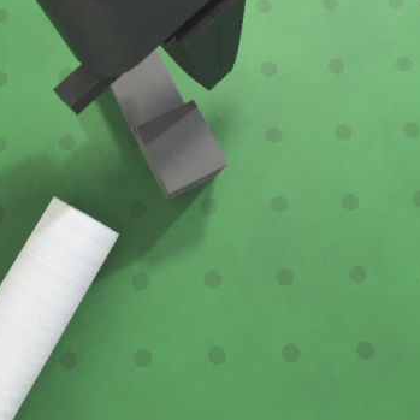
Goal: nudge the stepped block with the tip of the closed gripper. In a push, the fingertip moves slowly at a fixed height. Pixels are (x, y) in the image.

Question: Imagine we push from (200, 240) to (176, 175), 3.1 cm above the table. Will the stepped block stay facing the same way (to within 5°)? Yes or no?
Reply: Yes
